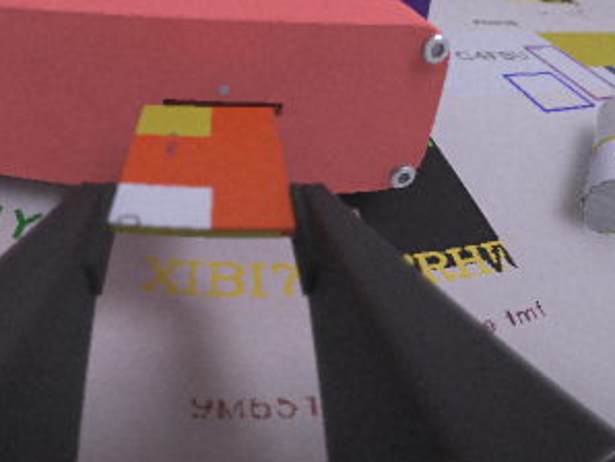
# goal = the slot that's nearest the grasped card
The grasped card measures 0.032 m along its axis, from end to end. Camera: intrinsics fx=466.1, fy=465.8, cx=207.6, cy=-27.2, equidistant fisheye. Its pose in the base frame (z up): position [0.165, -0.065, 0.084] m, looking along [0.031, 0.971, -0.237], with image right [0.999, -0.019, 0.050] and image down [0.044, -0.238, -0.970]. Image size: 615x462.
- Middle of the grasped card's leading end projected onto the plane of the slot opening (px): (208, 87)
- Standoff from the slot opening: 9.5 mm

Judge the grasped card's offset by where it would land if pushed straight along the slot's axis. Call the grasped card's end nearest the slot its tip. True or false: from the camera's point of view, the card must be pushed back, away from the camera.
True

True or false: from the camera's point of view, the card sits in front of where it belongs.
True

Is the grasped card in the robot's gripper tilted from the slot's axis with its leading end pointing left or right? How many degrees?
Right, 2 degrees

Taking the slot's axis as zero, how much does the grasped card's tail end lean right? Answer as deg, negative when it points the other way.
-2
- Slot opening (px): (222, 108)
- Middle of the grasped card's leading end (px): (208, 111)
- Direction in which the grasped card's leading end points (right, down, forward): [0.03, -0.23, 0.97]
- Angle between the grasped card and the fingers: 2 degrees

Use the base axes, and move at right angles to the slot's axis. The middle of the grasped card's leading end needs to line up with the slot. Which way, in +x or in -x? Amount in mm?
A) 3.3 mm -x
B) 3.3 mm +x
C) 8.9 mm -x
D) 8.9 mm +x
B

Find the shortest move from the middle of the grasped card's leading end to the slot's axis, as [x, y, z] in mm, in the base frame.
[3.3, 0.0, -4.8]

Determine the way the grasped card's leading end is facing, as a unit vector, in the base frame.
[0.05, 1.00, 0.00]
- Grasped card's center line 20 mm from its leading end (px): (204, 177)

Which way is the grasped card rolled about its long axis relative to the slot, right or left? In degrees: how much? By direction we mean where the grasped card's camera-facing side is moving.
Left, 2 degrees
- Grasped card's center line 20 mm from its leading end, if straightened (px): (209, 177)
